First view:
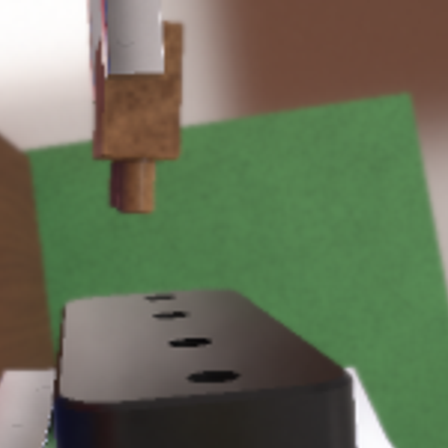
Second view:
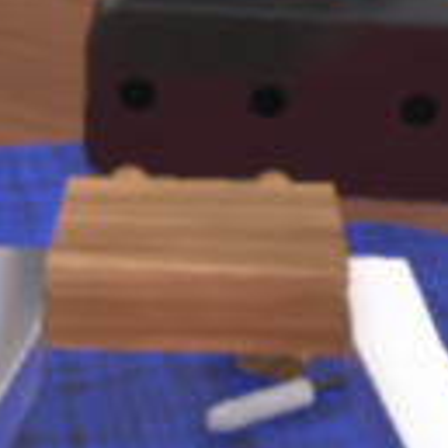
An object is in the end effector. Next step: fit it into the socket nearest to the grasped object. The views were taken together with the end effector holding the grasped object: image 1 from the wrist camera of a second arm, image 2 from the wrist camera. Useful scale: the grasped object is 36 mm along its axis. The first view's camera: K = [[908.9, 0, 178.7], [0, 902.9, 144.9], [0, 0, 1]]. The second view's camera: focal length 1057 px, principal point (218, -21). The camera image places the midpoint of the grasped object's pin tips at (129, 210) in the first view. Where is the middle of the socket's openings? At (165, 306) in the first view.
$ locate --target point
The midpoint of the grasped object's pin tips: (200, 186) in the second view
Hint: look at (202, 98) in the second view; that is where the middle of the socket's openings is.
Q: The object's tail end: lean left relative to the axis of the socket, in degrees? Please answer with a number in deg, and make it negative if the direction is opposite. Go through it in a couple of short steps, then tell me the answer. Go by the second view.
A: Leading end at (200, 186)
30 mm back along its center line: (197, 287)
If it were straight, that would be at (196, 302)
The difference has a component of 0.5 px right
At about 6.79 px/mm, that's 0.5 / 6.79 = 0.1 mm
Its tail end leans asin(0.1 / 30) = 0° that way
Final answer: 0

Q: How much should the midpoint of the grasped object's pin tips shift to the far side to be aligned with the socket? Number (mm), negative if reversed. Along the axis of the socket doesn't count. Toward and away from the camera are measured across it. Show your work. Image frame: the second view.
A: The second view: leading end at (200, 186), socket at (202, 98)
The first view: leading end at (129, 210), socket at (165, 306)
Let g be the gap along the axis, d the offset away from the second view's camera, and s the offset to the right in the second view
s ≈ 0.3 mm
In the second view it looks 15.3 mm out along the axis: 0.49 g + 0.87 d = 15.3
In the first view it looks 19.9 mm out along the axis: 0.99 g - 0.02 d - 0.15 s = 19.9
Solving: g = 20.3 mm, d = 6.2 mm
Final answer: -6.2

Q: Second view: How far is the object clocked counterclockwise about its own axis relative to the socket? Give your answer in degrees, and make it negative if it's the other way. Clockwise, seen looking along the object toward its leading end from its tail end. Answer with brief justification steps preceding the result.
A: Across its leading end, its midline runs from (109, 183) to (292, 189)
Matched to the socket, that would run from (109, 181) to (292, 191)
So it's rolled about 1° counterclockwise
Final answer: 1

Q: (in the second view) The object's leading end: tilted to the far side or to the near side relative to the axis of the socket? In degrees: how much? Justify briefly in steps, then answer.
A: Leading end at (200, 186)
30 mm back along its center line: (197, 287)
If it were straight, that would be at (196, 302)
The difference has a component of 14.5 px to the near side
At about 5.48 px/mm, that's 14.5 / 5.48 = 2.6 mm
Its tail end leans asin(2.6 / 30) = 5° that way, so its leading end points to the far side
Final answer: Far side, 5°
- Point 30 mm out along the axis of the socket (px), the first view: (156, 161)
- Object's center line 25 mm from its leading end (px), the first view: (133, 90)
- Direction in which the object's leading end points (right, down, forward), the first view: [-0.03, 1.00, -0.04]
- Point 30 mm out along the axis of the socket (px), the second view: (199, 188)
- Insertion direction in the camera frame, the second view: [0.01, -0.39, 0.92]
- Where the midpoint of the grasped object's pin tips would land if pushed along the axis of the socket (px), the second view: (203, 126)
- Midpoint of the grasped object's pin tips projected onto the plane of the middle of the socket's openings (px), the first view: (135, 308)
